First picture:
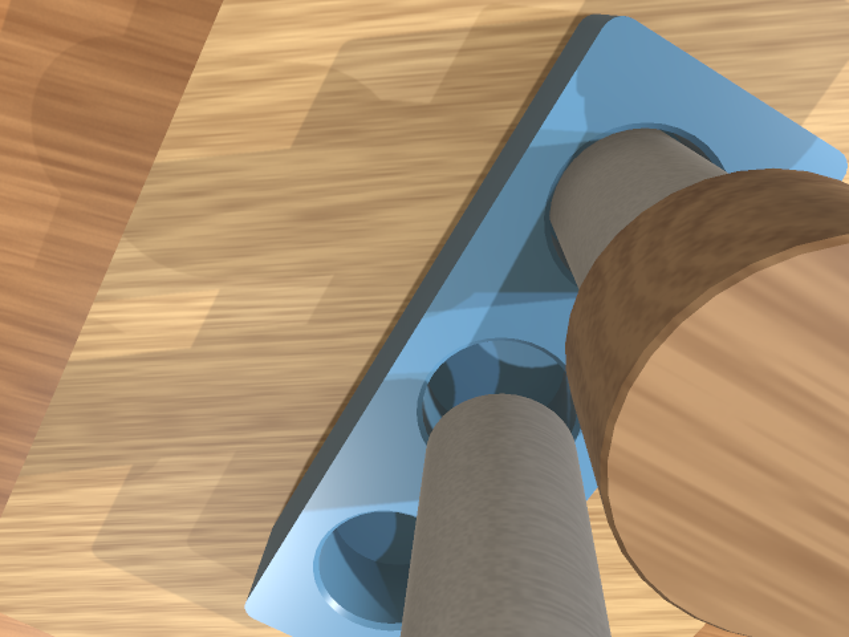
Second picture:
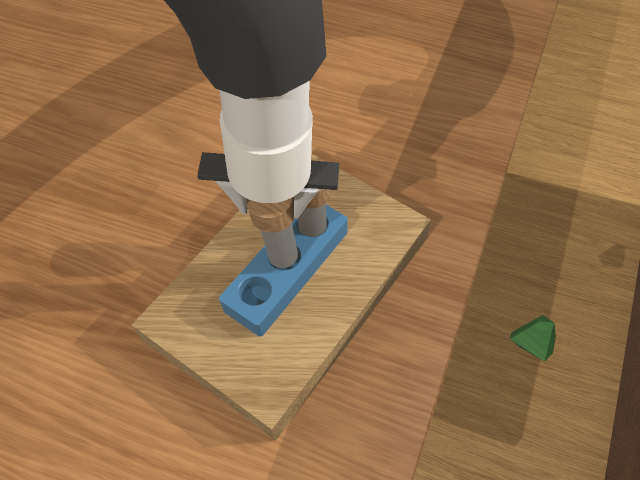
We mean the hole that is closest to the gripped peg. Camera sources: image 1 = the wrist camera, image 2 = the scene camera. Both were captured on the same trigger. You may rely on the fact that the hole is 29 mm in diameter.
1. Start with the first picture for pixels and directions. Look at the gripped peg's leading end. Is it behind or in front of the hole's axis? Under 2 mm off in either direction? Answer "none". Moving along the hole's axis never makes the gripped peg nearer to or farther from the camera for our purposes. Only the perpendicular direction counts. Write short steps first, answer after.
The first picture: tip at (500, 453), hole at (499, 413)
The second picture: tip at (283, 256), hole at (284, 255)
Let g be the gap along the axis, d the offset away from the first picture's camera, and s the offset to the right in the first picture
s ≈ -0.5 mm
In the first picture it looks 7.2 mm out along the axis: 0.49 g + 0.87 d = 7.2
In the second picture it looks 0.0 mm out along the axis: 0.51 g - 0.85 d - 0.13 s = 0.0
Solving: g = 7.0 mm, d = 4.3 mm
Answer: Behind

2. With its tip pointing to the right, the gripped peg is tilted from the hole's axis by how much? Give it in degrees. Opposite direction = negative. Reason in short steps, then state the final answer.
Tip at (500, 453)
30 mm back along its center line: (503, 569)
If it were straight, that would be at (511, 566)
The difference has a component of 8.1 px to the left
At about 6.94 px/mm, that's 8.1 / 6.94 = 1.2 mm
Its back end leans asin(1.2 / 30) = 2° that way, so its tip points to the right
Answer: 2

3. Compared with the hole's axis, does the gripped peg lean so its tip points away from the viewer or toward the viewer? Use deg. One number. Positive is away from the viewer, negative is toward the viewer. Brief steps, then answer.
If it were straight, the gripped peg would be seen about 32° from end-on
It's seen about 33° from end-on
Its back end leans 33 - 32 = 1° away from the viewer, so its tip points toward the viewer
Answer: -1
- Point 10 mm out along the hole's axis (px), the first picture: (502, 442)
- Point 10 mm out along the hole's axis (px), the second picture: (283, 250)
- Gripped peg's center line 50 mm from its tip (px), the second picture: (276, 227)
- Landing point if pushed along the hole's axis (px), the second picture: (283, 259)
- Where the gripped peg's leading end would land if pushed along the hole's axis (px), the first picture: (498, 433)
